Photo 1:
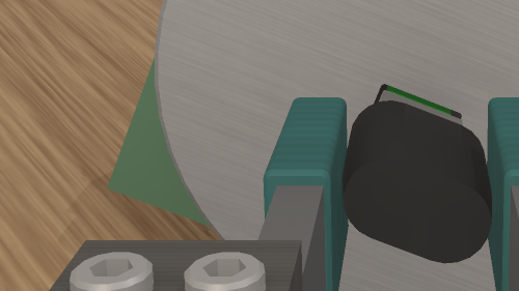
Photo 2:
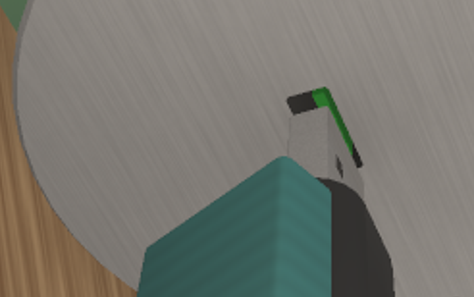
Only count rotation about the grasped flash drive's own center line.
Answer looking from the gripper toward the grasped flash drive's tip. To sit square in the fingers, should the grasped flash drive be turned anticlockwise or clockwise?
anticlockwise
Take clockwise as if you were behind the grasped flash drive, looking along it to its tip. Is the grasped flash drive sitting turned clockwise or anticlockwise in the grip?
clockwise
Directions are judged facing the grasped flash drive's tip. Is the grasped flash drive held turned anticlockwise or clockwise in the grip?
anticlockwise
